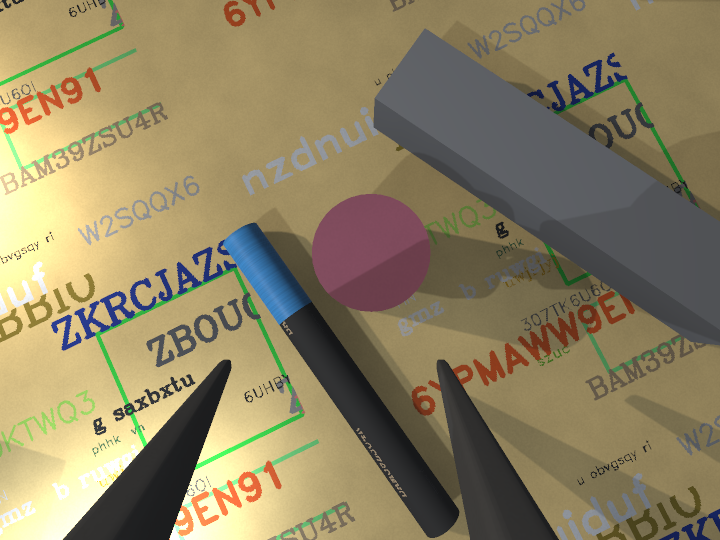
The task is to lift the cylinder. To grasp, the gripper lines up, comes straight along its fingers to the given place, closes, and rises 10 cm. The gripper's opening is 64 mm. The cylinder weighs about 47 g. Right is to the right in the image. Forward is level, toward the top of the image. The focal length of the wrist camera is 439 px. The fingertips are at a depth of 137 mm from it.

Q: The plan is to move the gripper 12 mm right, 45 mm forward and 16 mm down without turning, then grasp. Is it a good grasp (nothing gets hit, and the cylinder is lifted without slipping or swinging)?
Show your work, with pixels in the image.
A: Open fingertips: (280, 229) and (461, 229)
Their height above the table: 33 mm
Way in: clear.
The fingers overlap it by 13 mm from their tips.
Width at the pads: 38 mm
Once gripped, the pads press on it about 5° from head-on.
Weight: about 47 g
Center of mass: (370, 258)
The pads can hold that.
Answer: Yes
